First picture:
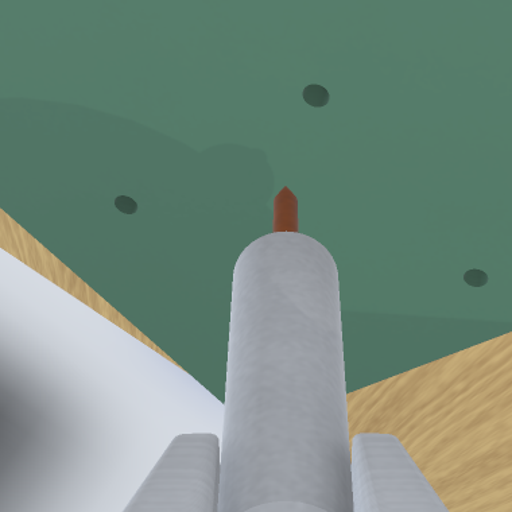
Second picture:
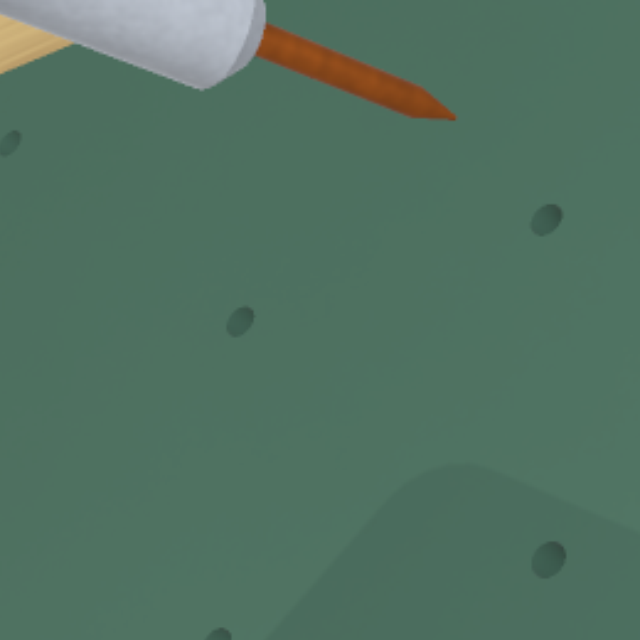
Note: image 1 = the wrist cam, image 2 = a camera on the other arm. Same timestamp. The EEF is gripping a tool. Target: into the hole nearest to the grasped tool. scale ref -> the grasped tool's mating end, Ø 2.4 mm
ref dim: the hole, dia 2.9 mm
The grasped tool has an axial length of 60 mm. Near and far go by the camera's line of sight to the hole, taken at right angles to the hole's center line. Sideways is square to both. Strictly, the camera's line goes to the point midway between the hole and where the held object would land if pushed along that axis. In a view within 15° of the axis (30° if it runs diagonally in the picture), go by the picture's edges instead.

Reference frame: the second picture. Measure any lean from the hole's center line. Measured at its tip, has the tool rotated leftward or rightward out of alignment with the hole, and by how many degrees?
Rightward, 21°

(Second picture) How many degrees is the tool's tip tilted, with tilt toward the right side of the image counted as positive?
21°

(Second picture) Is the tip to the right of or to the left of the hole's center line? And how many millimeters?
Right, 0.4 mm
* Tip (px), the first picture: [285, 187]
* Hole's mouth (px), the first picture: [315, 95]
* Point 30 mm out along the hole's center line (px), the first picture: [252, 299]
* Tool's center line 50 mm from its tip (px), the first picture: [285, 481]
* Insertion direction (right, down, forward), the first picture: [0.21, -0.81, 0.55]
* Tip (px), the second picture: [454, 118]
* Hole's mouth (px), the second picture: [546, 219]
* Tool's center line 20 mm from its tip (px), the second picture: [214, 20]
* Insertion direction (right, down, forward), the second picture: [0.43, 0.37, 0.83]
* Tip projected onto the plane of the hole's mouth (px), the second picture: [550, 217]
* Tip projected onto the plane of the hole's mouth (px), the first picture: [313, 98]

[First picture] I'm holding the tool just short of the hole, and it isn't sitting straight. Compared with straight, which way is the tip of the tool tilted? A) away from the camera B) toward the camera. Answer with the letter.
A

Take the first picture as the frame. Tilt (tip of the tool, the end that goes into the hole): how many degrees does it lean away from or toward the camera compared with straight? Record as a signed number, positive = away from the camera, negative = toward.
21°
